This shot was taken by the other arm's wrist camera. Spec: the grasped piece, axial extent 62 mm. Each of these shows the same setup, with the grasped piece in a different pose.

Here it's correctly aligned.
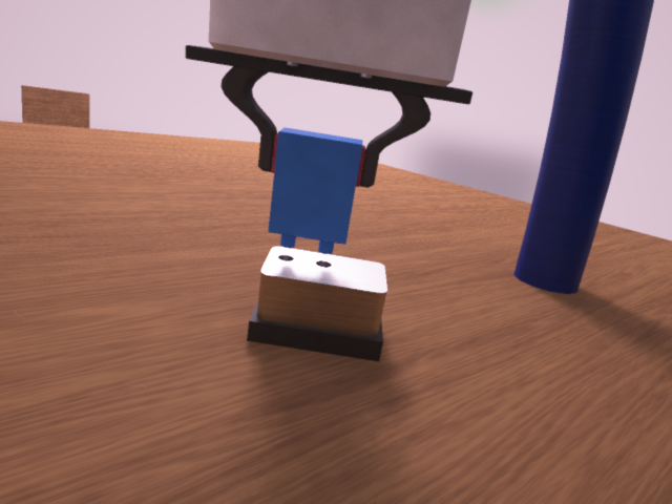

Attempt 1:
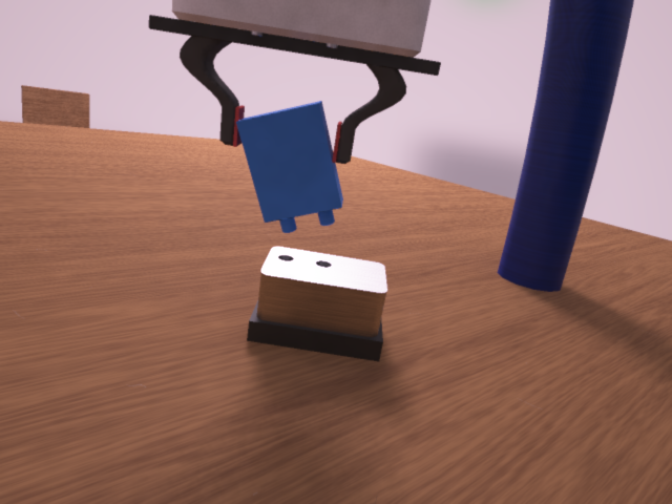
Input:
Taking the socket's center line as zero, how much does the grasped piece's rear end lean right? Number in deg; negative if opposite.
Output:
-21

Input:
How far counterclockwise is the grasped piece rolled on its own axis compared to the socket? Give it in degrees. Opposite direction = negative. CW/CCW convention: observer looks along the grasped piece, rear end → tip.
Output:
0

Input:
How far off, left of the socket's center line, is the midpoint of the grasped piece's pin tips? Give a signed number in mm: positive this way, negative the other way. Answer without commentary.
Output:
0.3

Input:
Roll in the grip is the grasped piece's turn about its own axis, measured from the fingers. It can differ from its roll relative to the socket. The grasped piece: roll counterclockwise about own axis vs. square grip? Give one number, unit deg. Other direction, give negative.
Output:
0

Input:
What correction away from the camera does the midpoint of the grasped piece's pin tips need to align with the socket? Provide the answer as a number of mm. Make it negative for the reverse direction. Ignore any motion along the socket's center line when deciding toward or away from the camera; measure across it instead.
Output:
-0.3

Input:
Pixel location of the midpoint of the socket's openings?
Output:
[304, 261]

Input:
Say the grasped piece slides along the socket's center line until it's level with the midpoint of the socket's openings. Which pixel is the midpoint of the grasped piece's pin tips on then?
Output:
[304, 260]

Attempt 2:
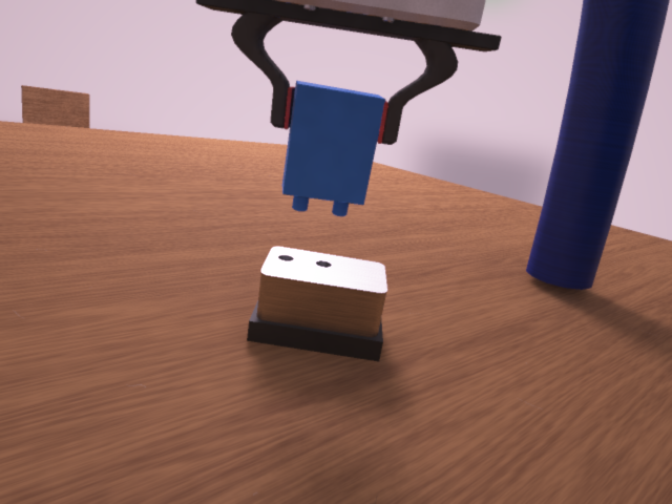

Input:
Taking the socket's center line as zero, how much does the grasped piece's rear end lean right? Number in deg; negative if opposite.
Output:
1

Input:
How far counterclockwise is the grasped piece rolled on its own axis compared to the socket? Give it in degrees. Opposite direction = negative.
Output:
10

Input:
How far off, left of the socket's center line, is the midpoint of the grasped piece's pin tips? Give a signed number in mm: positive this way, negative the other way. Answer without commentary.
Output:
-4.2

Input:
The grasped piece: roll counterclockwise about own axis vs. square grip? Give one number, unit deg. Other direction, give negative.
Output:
10

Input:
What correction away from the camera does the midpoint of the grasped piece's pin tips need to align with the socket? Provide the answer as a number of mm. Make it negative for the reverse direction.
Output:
3.8

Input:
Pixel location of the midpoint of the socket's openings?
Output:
[304, 261]

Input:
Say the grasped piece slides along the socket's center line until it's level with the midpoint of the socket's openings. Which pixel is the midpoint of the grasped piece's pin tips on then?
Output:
[311, 264]

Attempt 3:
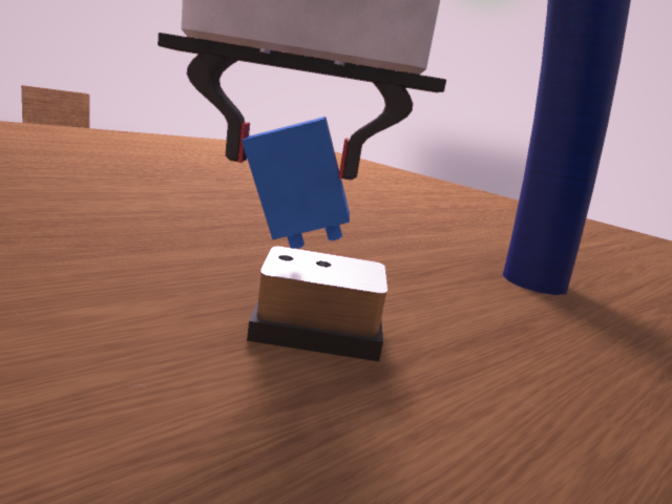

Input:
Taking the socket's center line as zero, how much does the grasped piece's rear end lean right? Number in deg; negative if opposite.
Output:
-23

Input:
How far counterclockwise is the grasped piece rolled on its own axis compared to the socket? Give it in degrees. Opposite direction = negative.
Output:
1

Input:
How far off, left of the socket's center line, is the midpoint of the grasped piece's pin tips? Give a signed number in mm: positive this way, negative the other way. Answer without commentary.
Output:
-5.0

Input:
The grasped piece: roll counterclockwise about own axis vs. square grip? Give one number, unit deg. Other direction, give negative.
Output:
1

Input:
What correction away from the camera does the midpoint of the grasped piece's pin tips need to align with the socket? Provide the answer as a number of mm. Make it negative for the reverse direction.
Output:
3.3

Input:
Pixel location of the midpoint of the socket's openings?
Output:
[304, 261]

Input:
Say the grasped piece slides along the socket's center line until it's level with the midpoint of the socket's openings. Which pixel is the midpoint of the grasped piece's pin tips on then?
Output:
[313, 264]

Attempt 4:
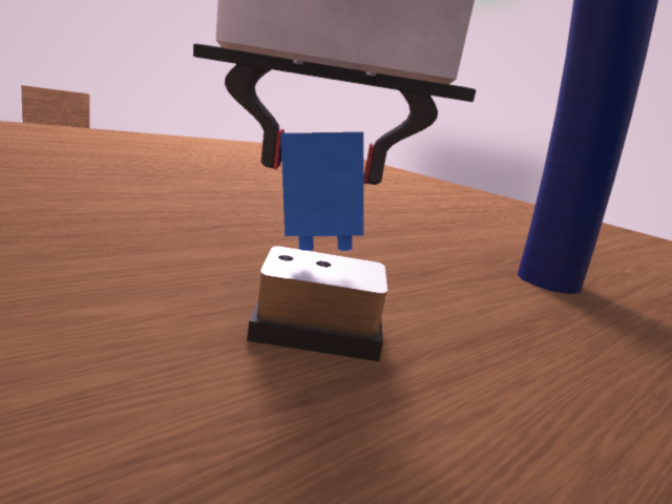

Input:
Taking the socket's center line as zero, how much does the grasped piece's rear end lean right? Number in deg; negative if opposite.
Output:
-10

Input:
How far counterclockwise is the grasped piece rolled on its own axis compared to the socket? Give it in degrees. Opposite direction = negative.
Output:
-1

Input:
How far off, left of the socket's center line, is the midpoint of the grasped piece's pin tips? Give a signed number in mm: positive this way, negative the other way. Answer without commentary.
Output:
-10.5

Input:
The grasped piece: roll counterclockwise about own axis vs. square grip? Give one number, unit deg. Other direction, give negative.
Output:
-1

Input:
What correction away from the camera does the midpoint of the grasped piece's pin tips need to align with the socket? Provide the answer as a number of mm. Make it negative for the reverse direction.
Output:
2.0

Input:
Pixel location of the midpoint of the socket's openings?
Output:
[304, 261]

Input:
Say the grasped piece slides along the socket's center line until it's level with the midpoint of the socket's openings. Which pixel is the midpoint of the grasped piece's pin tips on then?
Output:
[323, 265]

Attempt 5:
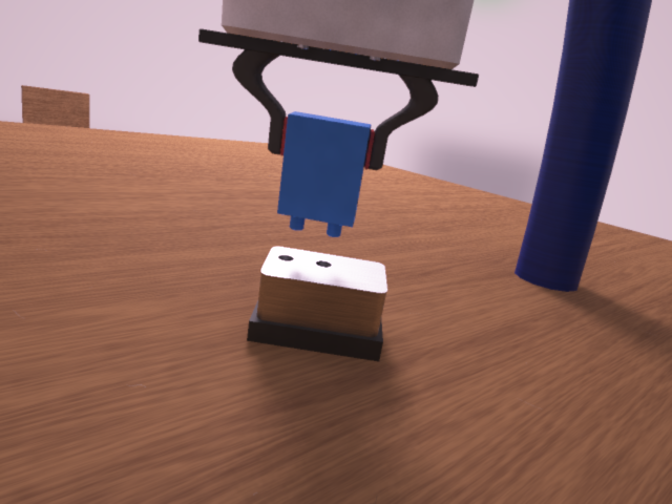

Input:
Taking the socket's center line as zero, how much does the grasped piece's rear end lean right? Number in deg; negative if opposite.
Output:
0

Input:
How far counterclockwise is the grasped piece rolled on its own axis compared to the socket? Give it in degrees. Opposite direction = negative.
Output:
-4

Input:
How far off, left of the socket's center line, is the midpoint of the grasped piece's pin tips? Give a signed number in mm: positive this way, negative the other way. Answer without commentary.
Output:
-3.3

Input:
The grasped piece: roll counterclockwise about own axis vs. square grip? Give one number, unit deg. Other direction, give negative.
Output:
-4

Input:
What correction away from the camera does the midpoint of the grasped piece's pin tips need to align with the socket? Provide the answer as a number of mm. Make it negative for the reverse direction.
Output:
-8.5

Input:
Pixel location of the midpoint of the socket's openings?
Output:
[304, 261]

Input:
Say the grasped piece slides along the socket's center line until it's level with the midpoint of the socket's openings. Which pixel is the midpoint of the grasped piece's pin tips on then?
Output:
[311, 256]

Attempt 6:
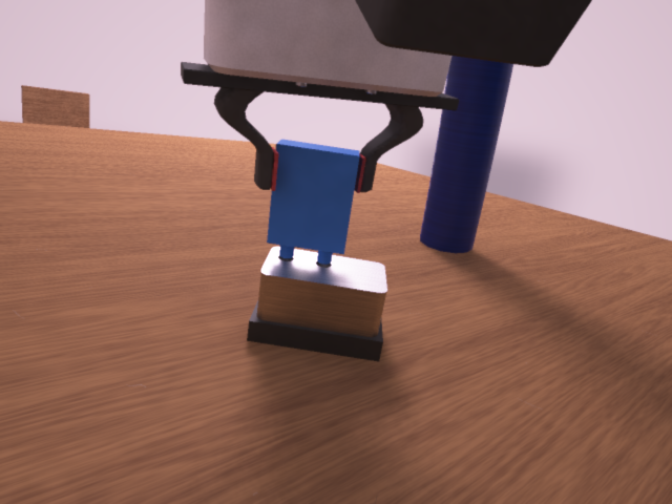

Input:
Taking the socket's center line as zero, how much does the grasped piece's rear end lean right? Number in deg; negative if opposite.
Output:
-1

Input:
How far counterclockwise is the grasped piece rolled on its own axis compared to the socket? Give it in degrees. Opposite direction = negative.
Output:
0

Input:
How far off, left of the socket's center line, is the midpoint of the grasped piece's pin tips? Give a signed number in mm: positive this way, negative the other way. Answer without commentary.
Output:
-0.1

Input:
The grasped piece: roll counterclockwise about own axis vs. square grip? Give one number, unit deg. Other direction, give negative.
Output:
-22

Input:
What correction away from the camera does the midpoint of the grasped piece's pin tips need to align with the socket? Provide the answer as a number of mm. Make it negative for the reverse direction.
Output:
0.1

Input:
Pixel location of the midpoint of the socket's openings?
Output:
[304, 261]

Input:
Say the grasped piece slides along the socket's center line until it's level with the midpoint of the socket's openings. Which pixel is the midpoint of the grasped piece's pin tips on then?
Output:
[304, 261]

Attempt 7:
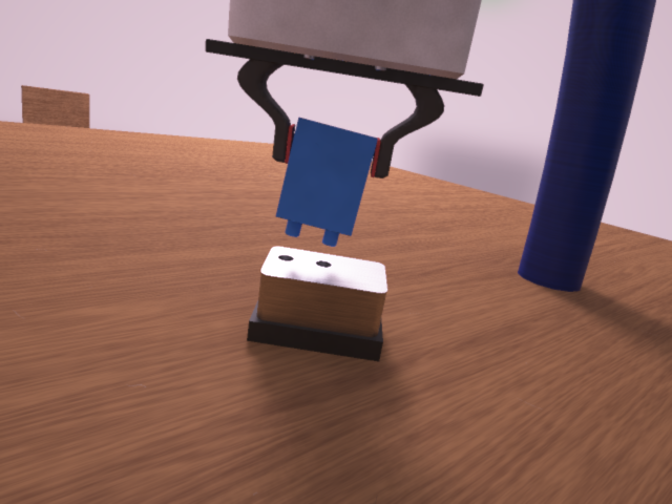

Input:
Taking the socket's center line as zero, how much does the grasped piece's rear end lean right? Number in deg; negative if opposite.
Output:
6

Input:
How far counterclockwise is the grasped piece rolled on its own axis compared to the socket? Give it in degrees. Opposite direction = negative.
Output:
0

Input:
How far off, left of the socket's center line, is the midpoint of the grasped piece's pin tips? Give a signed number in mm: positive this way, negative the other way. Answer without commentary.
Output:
-1.5

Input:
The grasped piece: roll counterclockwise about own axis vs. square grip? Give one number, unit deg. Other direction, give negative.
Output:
0

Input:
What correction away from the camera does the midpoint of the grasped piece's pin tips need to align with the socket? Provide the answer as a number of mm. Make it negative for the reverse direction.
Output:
-3.3

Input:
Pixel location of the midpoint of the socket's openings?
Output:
[304, 261]

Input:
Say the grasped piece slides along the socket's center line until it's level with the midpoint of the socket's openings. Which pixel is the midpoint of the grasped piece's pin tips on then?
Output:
[307, 259]
